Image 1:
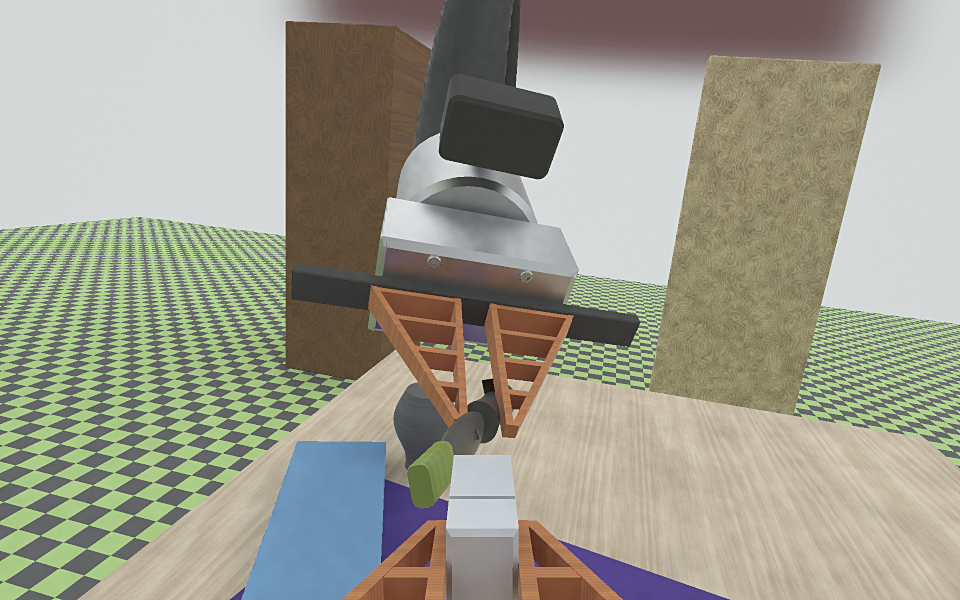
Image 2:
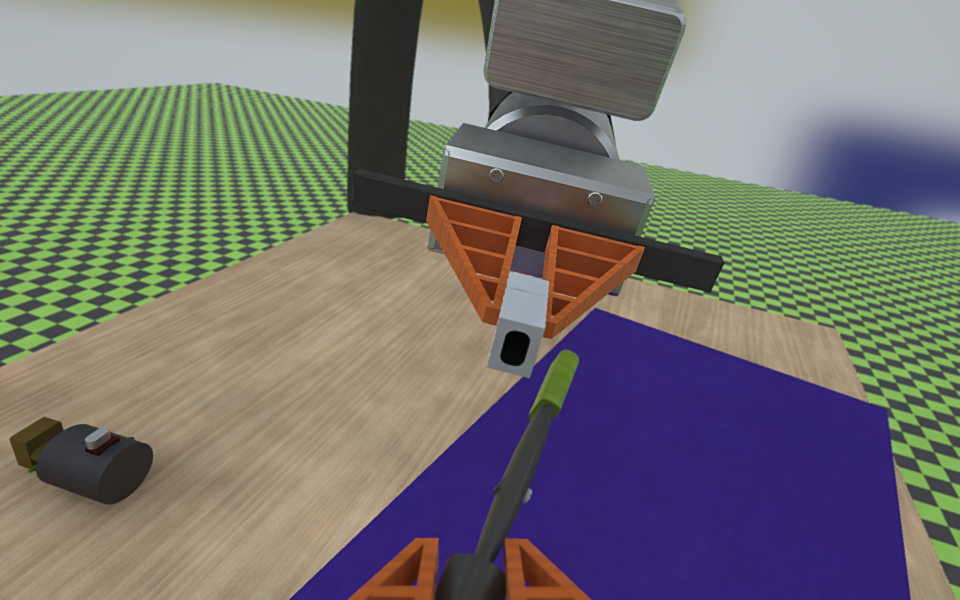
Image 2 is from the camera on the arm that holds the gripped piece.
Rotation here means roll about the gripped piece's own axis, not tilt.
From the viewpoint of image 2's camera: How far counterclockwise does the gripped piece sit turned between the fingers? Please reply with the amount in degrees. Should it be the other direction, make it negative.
-20.7
